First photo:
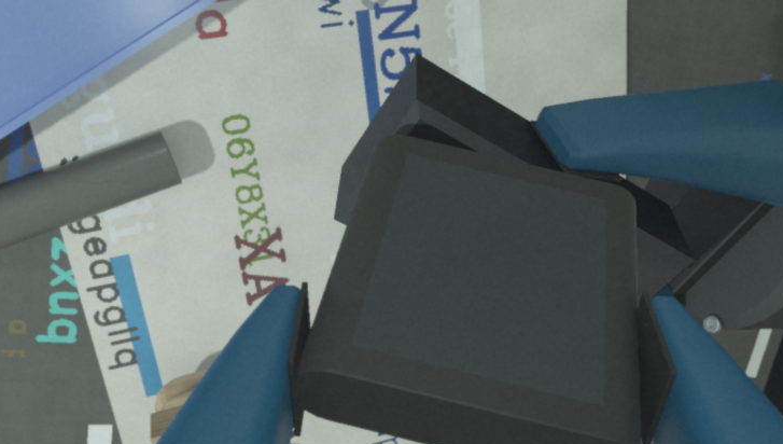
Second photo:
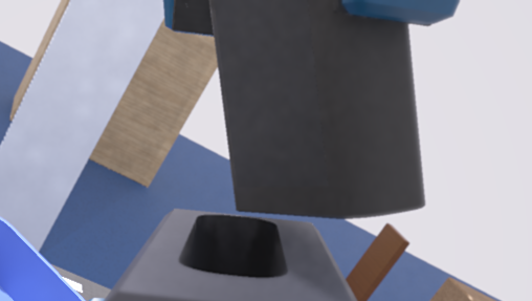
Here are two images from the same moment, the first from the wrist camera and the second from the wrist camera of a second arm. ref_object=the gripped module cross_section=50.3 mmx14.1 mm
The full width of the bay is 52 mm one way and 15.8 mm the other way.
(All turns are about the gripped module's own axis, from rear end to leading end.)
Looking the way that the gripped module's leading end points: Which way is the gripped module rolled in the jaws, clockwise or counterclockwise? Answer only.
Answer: clockwise
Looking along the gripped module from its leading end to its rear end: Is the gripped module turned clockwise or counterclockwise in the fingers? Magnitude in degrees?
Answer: counterclockwise, 6.4 degrees
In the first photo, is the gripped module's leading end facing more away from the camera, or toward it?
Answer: away
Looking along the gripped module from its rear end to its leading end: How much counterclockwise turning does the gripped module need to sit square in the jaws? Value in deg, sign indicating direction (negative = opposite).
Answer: 6.4
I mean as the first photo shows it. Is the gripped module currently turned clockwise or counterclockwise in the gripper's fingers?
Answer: clockwise
